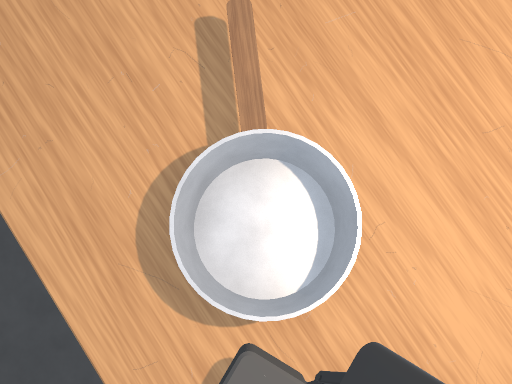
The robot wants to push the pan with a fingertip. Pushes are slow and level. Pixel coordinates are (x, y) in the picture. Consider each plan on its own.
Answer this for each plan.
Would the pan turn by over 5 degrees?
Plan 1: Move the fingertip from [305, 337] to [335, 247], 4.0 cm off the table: Yes
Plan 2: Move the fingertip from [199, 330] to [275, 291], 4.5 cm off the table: Yes
